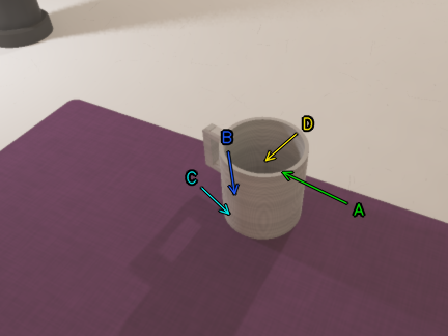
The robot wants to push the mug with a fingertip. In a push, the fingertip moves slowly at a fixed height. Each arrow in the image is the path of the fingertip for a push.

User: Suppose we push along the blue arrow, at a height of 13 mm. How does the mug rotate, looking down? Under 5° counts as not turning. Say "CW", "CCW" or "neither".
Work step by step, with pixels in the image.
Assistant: The push goes from (228, 152) to (234, 193).
In the image, it goes mostly down.
The center of mass is at (257, 179). Projected to the push's height, it's at (257, 194).
The push's line passes left of the center of mass.
Pushing down, left of the center of mass, turns it counterclockwise.
Answer: CCW
